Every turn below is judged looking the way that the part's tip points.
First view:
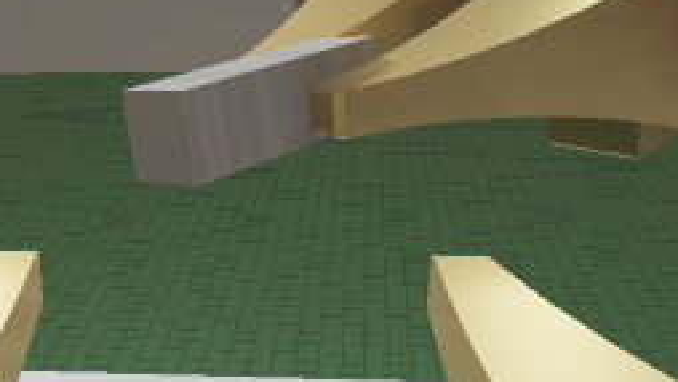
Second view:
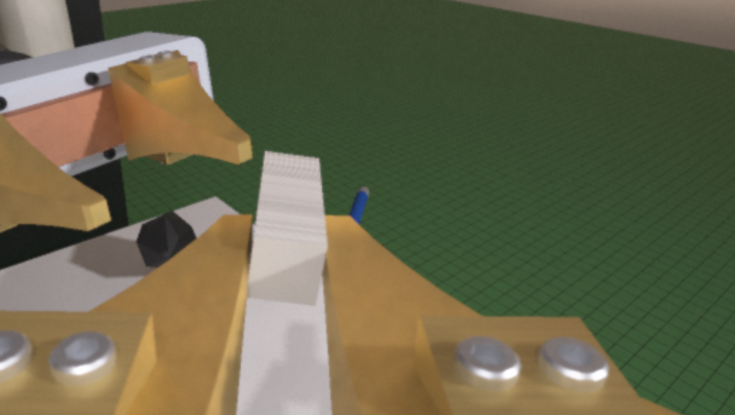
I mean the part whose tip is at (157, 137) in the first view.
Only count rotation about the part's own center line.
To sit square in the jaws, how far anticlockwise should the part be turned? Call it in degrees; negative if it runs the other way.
7.4
